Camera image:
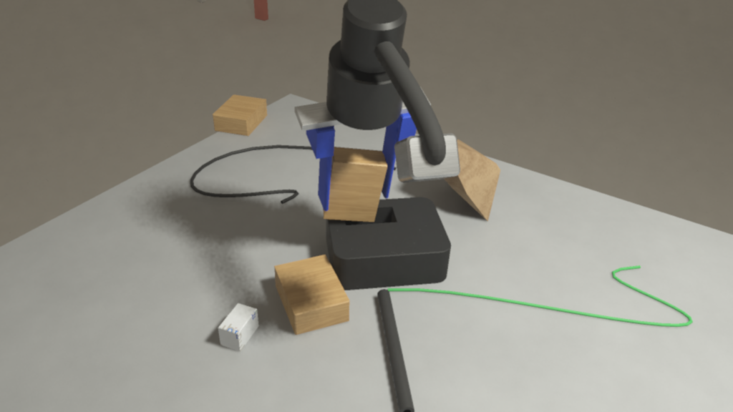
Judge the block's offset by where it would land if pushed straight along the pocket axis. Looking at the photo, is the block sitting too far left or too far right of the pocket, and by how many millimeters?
Too far left, 21 mm

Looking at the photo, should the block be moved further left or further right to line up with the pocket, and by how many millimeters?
Further right, 21 mm

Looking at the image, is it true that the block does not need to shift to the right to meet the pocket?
No

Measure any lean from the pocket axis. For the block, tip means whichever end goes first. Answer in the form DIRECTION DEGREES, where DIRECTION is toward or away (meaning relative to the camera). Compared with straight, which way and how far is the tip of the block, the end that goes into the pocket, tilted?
away 3

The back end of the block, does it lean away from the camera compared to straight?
No

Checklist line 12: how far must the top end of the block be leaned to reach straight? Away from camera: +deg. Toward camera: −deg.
3°

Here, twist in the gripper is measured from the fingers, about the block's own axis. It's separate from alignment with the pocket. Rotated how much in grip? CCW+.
-14°

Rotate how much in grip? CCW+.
+14°

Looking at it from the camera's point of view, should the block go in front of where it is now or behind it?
behind

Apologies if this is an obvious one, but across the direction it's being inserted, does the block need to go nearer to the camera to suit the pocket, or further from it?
further

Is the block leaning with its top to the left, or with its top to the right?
Top to the right

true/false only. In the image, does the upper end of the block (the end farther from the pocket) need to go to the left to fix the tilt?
true

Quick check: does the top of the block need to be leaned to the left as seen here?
Yes.
